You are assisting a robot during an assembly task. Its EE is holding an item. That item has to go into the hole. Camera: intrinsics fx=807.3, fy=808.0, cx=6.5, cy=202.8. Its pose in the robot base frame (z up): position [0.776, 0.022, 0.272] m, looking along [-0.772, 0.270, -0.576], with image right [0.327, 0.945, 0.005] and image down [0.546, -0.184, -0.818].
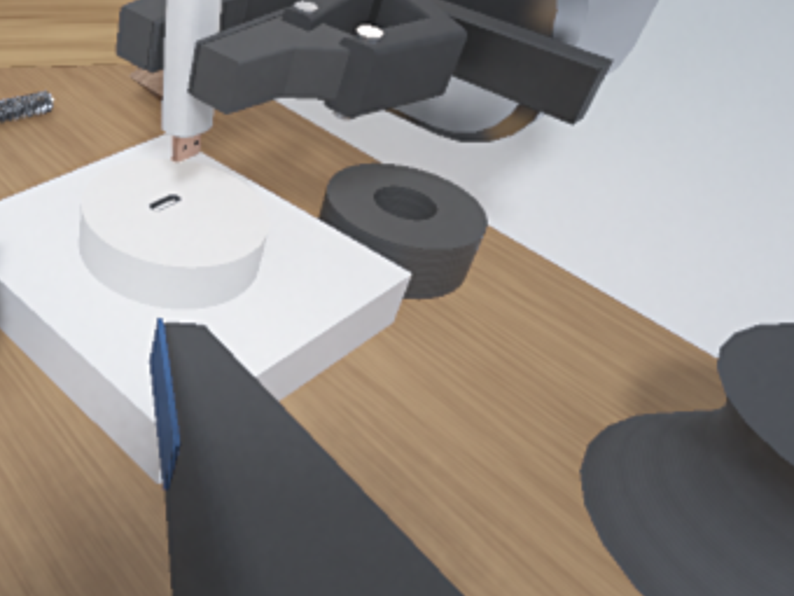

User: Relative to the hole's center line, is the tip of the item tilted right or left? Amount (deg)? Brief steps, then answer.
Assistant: Tip at (185, 157)
30 mm back along its center line: (192, 25)
If it were straight, that would be at (205, 31)
The difference has a component of 13.4 px left
At about 4.96 px/mm, that's 13.4 / 4.96 = 2.7 mm
Its top leans asin(2.7 / 30) = 5° that way, so its tip points right
Final answer: 5 deg right
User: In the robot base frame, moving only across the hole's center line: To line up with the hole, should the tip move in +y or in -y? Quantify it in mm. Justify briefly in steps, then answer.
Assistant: Move right ≈ -3.0 mm, along [0.55, 0.84, 0.00]
Move away from the camera ≈ -1.9 mm, along [-0.84, 0.55, 0.00]
y: -3.0 × 0.84 + -1.9 × 0.55 = -3.6 mm
Final answer: 3.6 mm -y
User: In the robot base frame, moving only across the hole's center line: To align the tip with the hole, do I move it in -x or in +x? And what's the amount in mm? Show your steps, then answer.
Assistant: Move right ≈ -3.0 mm, along [0.55, 0.84, 0.00]
Move away from the camera ≈ -1.9 mm, along [-0.84, 0.55, 0.00]
x: -3.0 × 0.55 + -1.9 × -0.84 = -0.1 mm
Final answer: 0.1 mm -x
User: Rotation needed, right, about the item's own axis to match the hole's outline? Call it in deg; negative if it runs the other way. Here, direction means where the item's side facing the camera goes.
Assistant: -1
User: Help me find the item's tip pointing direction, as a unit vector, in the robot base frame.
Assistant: [0.14, 0.02, -0.99]
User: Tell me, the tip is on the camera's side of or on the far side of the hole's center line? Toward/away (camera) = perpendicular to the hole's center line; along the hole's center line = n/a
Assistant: far side
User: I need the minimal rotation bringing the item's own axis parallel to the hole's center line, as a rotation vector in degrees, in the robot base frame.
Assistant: [-1, 8, 0]
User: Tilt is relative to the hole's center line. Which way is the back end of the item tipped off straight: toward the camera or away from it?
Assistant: The back end is tipped away from the camera.
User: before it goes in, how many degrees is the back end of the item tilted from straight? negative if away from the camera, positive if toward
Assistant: -6°
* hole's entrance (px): (165, 202)
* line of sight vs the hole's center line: 56 deg
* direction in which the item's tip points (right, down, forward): [0.06, 0.88, 0.47]
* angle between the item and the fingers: 88 deg
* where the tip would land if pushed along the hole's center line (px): (178, 199)
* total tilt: 8 deg
